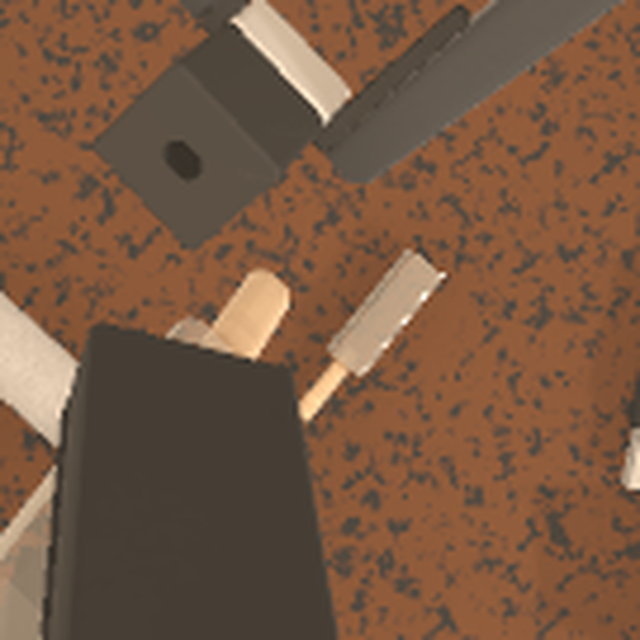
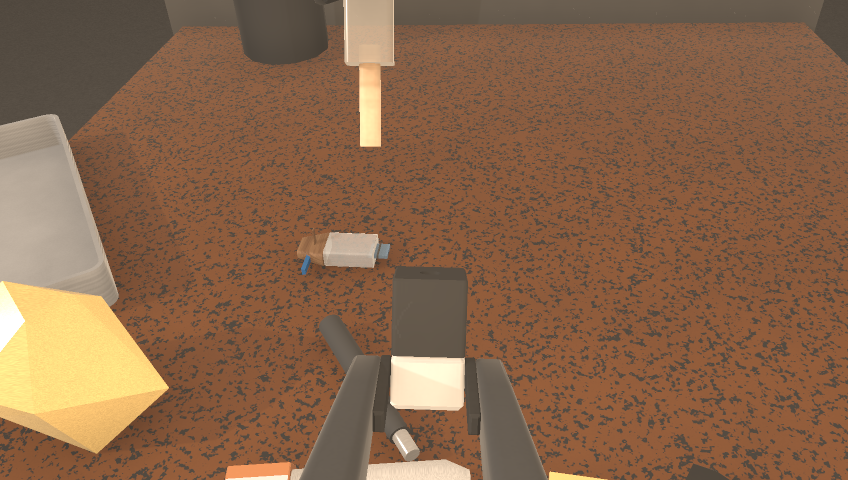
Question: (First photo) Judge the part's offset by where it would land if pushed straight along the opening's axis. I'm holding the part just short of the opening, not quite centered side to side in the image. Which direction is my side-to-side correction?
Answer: Leftward.

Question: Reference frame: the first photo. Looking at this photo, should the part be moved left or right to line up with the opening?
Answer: It should be moved left.

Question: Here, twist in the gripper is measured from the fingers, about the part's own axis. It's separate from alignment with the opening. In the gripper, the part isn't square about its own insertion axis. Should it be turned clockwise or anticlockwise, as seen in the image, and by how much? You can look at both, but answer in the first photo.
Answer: anticlockwise, 24°

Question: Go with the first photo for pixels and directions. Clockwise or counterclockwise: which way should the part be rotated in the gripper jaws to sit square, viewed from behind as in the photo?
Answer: Counterclockwise

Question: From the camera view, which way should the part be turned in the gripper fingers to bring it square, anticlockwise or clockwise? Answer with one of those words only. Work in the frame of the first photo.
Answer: anticlockwise
